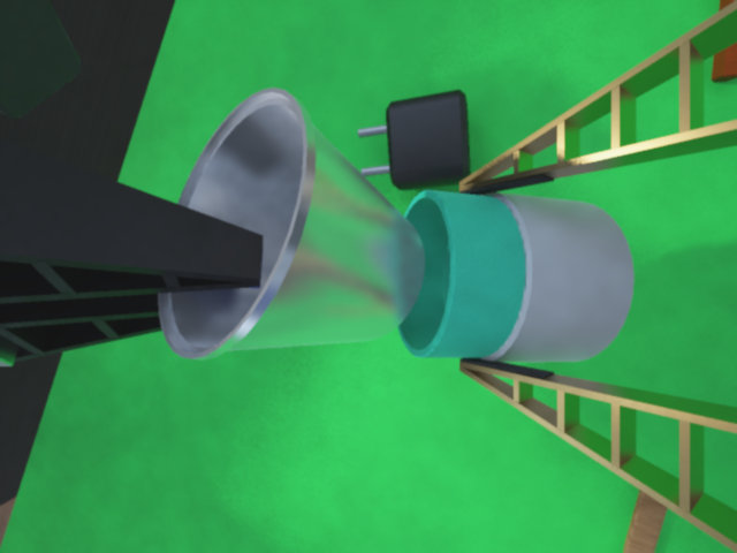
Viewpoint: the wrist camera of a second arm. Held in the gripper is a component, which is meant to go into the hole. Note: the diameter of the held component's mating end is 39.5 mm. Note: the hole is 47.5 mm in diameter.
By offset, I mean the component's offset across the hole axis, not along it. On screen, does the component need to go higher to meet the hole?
Yes

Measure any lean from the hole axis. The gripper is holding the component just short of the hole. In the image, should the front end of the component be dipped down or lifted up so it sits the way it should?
up

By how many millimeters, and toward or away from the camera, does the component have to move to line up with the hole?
1.6 mm away from the camera.

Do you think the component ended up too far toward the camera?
Yes

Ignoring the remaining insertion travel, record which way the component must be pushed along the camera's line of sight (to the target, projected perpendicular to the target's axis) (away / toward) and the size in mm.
Away, 1.6 mm

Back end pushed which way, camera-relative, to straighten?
Away from the camera.

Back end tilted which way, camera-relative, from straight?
Toward the camera.

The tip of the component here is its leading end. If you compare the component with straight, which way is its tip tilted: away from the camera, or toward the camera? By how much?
Away from the camera, 31 degrees
